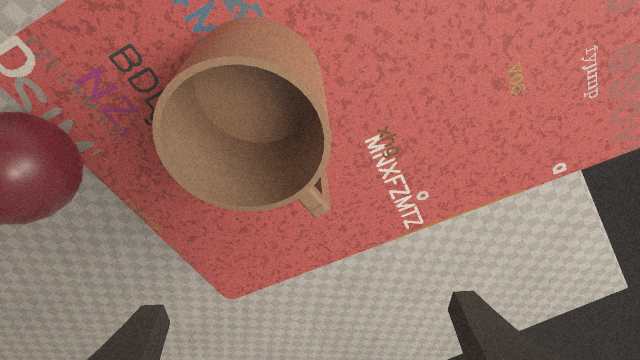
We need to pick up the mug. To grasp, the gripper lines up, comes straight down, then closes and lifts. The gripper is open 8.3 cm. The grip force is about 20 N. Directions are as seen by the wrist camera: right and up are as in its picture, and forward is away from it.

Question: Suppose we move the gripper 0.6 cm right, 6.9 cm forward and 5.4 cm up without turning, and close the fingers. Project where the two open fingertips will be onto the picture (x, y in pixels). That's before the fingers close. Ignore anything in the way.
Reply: [238, 146] and [412, 141]

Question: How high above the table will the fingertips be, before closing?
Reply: 8.2 cm

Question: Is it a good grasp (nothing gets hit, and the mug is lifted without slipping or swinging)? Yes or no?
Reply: No

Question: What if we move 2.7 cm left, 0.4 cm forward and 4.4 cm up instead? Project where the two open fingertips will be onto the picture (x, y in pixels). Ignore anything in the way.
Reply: [81, 161] and [357, 153]

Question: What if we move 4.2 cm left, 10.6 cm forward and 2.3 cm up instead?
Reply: [170, 206] and [315, 201]

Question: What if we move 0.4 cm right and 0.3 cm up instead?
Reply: [180, 300] and [463, 288]
